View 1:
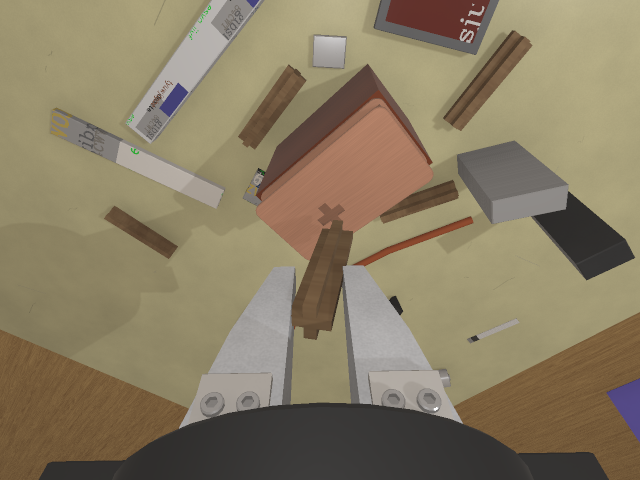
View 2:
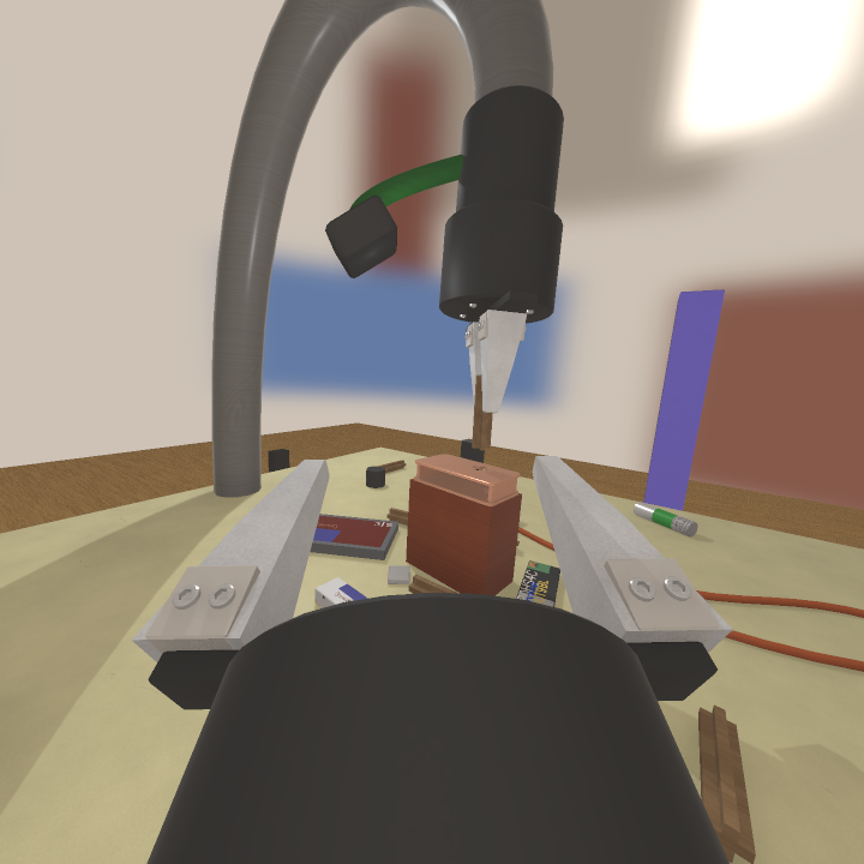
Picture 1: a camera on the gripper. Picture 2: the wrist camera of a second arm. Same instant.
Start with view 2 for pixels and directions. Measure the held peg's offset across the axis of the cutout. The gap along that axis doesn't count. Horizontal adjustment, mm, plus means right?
1.0 mm

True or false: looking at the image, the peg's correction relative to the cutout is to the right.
True

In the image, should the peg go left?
No

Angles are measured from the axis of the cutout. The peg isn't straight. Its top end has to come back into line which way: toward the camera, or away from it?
away

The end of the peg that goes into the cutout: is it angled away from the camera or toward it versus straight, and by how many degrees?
Away from the camera, 9°

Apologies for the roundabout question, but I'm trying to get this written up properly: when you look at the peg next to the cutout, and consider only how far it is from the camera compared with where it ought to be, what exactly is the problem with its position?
It's too far from the camera
